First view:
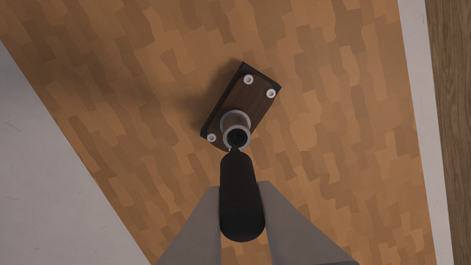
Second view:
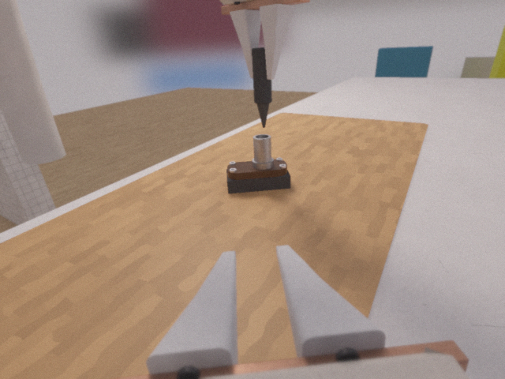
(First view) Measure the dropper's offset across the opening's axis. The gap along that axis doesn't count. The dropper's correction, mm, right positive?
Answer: 2.3 mm
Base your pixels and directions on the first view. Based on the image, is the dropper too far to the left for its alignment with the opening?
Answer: Yes
